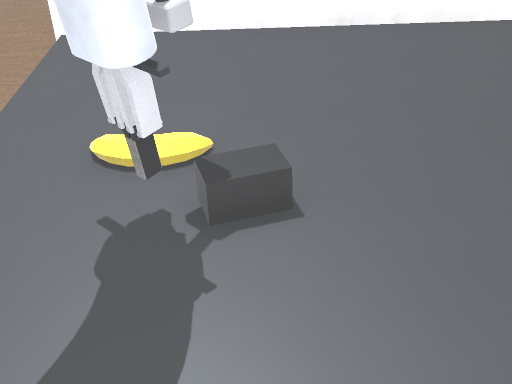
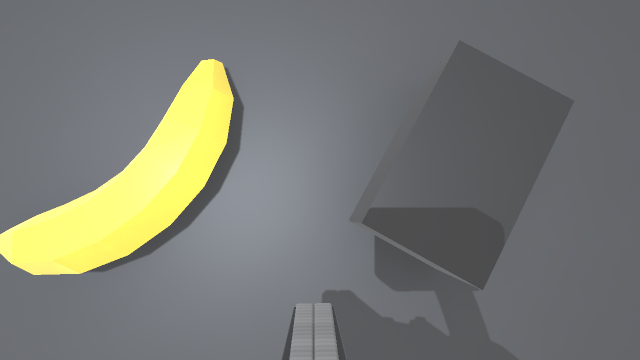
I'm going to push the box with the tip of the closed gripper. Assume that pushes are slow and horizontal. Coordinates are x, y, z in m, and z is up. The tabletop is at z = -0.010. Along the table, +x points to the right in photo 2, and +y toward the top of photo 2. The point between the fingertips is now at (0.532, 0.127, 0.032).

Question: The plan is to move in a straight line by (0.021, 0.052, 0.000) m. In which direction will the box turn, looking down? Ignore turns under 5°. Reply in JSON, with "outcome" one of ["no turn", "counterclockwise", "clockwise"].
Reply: {"outcome": "clockwise"}

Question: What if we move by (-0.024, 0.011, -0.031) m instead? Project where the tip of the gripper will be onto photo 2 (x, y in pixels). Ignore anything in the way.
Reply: (261, 283)

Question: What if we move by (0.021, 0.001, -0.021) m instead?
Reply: (361, 310)

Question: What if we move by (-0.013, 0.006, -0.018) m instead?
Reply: (282, 300)

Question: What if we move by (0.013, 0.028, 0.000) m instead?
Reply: (349, 253)

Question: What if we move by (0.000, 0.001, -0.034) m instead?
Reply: (313, 304)
